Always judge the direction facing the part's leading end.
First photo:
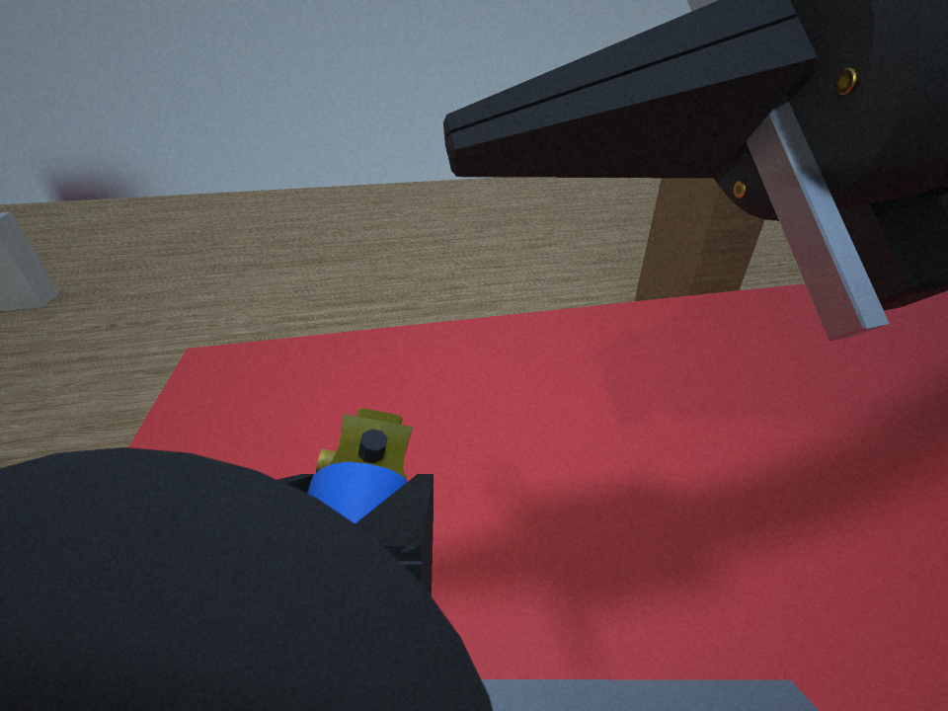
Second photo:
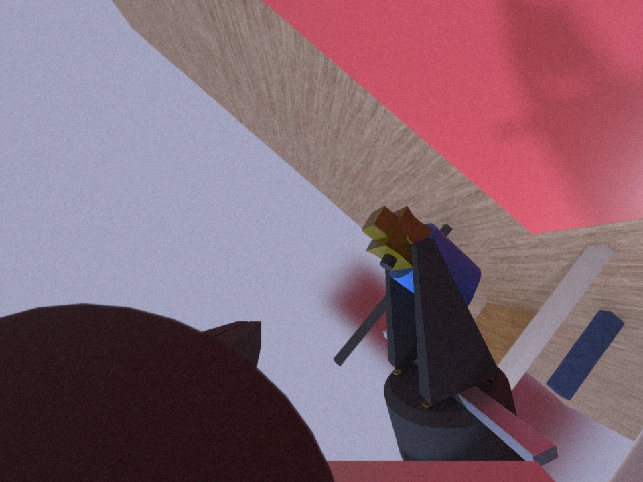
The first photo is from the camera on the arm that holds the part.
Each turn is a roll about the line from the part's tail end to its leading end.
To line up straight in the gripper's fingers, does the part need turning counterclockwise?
no
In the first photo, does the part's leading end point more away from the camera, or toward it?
away
